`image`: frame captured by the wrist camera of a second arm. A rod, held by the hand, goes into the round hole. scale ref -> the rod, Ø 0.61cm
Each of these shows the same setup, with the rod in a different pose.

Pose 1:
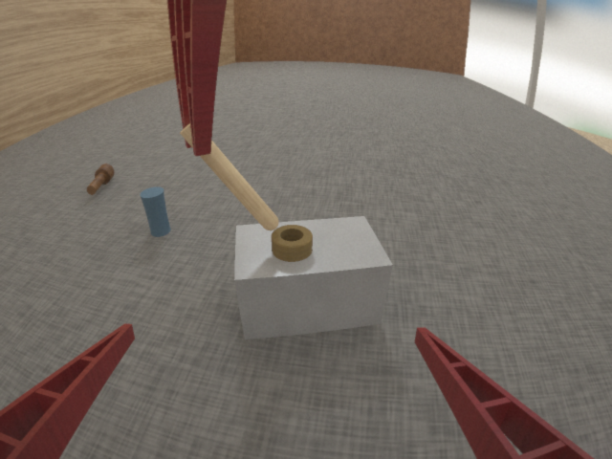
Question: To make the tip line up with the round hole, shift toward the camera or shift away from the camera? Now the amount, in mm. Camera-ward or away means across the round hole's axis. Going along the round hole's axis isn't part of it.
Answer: toward, 3.0 mm
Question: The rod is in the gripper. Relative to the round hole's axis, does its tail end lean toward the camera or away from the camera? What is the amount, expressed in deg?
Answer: toward, 2.7 deg
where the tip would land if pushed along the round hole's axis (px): (275, 230)

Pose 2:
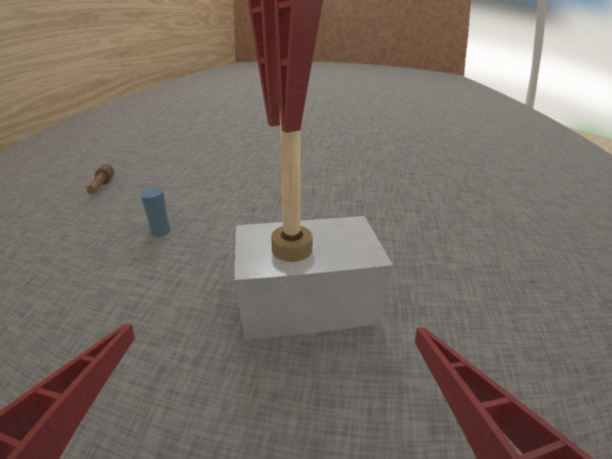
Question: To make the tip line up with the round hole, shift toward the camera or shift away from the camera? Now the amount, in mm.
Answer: 0.0 mm
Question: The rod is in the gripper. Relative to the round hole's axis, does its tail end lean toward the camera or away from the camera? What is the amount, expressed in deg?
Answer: 0.0 deg
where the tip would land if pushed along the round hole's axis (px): (291, 234)
